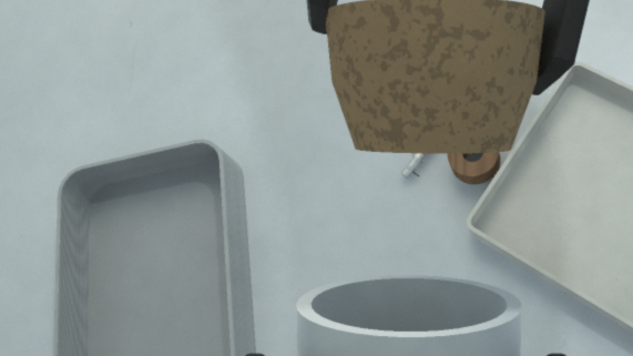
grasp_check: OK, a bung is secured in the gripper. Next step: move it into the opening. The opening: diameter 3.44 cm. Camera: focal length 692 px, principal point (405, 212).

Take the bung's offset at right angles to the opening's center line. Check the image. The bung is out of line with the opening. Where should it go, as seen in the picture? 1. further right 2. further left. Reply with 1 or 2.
2
